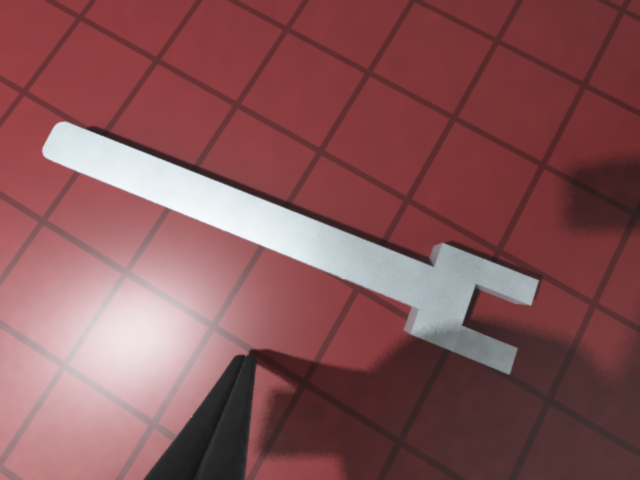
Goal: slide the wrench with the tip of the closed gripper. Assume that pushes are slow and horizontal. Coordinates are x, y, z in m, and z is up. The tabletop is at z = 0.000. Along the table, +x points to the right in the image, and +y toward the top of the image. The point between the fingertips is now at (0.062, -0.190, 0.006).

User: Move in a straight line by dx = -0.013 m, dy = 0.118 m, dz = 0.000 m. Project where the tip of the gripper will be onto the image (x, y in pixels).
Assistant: (226, 113)

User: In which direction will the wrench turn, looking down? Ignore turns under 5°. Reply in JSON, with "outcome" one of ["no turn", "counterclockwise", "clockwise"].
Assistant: {"outcome": "clockwise"}
